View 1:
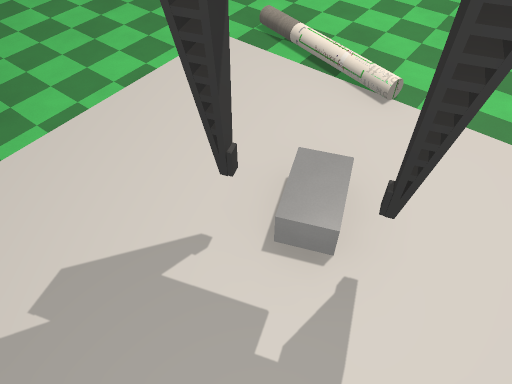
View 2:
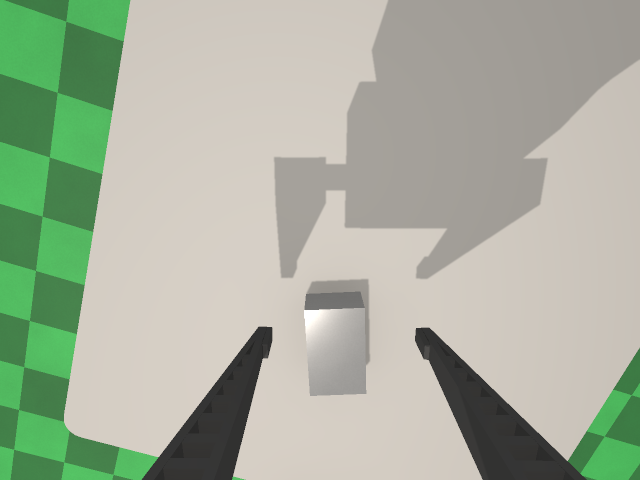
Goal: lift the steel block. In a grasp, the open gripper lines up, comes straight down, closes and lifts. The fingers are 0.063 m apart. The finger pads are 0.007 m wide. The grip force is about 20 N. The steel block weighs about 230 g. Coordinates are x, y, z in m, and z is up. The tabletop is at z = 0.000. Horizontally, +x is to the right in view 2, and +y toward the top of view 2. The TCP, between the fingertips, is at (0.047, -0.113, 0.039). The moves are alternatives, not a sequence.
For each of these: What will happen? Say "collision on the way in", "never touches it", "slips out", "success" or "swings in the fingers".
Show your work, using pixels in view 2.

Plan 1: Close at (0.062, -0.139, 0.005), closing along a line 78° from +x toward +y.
Open fingertips: (353, 390) and (381, 292)
Their height above the table: 0.005 m
Way in: clear.
The fingers overlap it by 0.015 m from their tips.
They meet a corner or a slope.
That's too steep for friction to hold.
Answer: slips out

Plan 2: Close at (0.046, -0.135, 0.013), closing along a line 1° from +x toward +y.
Open fingertips: (279, 346) and (398, 344)
Their height above the table: 0.013 m
Way in: clear.
The fingers overlap it by 0.007 m from their tips.
Width at the pads: 0.029 m
Once gripped, the pads press on it head-on.
Weight: about 230 g
Center of mass: (335, 342), 0.001 m horizontally from the middle of where it's gripped
The pads can hold that.
Answer: success

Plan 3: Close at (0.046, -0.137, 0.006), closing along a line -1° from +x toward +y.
Open fingertips: (281, 339) and (395, 342)
Their height above the table: 0.006 m
Way in: clear.
The fingers overlap it by 0.014 m from their tips.
Width at the pads: 0.029 m
Once gripped, the pads press on it head-on.
Weight: about 230 g
Center of mass: (335, 342), 0.002 m horizontally from the middle of where it's gripped
The pads can hold that.
Answer: success

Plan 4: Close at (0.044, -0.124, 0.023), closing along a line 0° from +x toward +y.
Open fingertips: (271, 337) and (398, 338)
Their height above the table: 0.023 m
Way in: clear.
Between the pads: nothing. They close 0.003 m short of it.
Answer: never touches it

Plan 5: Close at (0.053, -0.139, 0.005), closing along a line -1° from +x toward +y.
Open fingertips: (293, 343) and (406, 345)
Their height above the table: 0.005 m
Way in: clear.
The fingers overlap it by 0.015 m from their tips.
Width at the pads: 0.029 m
Once gripped, the pads press on it about 5° from head-on.
Weight: about 230 g
Center of mass: (335, 342), 0.004 m horizontally from the middle of where it's gripped
The pads can hold that.
Answer: success

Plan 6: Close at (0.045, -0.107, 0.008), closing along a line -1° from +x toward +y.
Open fingertips: (277, 290) and (397, 293)
Their height above the table: 0.008 m
Way in: clear.
The fingers overlap it by 0.012 m from their tips.
They meet a corner or a slope.
That's too steep for friction to hold.
Answer: slips out

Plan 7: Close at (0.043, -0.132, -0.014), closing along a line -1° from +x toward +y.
Open fingertips: (279, 315) and (383, 317)
Their height above the table: -0.014 m
Way in: a finger hits the table at (388, 333).
Answer: collision on the way in
